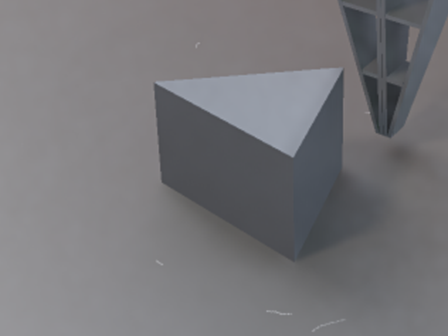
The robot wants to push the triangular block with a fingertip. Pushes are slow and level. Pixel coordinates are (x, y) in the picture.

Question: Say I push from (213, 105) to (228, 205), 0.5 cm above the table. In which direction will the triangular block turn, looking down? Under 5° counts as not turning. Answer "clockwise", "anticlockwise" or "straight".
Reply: anticlockwise
